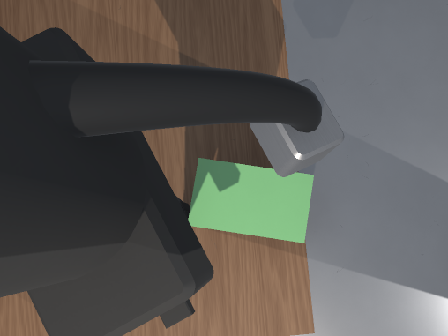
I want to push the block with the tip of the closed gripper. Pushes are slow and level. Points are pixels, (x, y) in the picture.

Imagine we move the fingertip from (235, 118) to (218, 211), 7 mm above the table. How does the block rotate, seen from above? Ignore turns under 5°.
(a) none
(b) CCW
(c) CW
b
